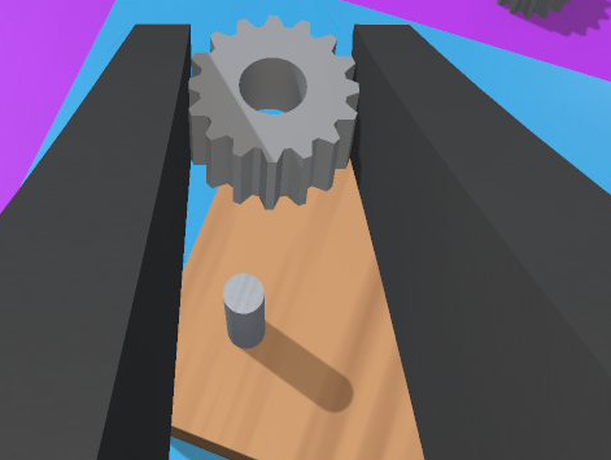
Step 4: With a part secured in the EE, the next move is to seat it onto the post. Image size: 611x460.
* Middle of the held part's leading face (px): [269, 135]
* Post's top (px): [243, 293]
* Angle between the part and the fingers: 50°
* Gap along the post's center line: 57.4 mm
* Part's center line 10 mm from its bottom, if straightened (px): [269, 99]
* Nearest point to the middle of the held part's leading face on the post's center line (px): [232, 152]
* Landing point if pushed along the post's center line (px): [271, 280]

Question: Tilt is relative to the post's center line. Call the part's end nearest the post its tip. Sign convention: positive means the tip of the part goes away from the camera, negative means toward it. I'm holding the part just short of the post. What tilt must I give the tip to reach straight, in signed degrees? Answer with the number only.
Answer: 6

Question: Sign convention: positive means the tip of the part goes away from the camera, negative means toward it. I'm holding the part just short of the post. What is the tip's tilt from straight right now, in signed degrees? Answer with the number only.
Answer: -6

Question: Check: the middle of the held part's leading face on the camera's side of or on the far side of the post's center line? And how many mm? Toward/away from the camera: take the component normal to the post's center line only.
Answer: Far side, 2.1 mm

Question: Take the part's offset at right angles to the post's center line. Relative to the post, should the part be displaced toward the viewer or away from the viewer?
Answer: Toward the viewer

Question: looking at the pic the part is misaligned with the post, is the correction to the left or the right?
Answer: to the left

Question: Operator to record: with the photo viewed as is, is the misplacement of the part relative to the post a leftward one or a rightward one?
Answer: Rightward

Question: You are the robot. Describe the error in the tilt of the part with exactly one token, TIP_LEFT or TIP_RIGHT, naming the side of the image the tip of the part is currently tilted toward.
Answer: TIP_LEFT

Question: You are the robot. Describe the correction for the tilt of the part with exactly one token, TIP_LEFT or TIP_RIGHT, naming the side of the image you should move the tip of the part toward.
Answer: TIP_RIGHT
